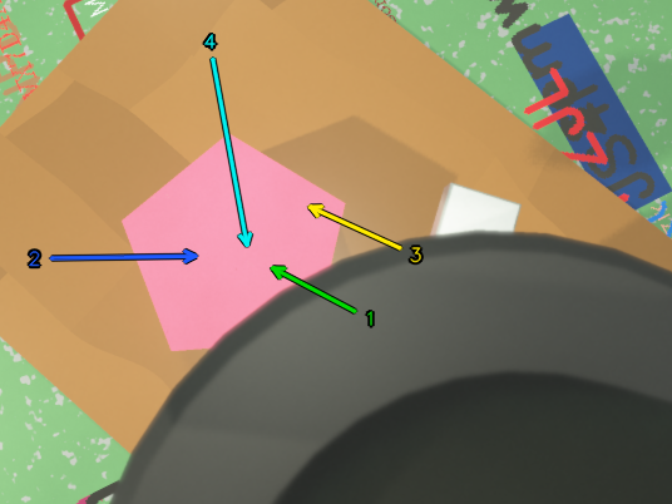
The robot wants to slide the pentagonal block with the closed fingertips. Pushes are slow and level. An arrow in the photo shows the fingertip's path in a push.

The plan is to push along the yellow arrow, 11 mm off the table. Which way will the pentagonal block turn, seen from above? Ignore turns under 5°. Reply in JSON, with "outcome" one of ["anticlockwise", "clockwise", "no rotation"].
{"outcome": "anticlockwise"}
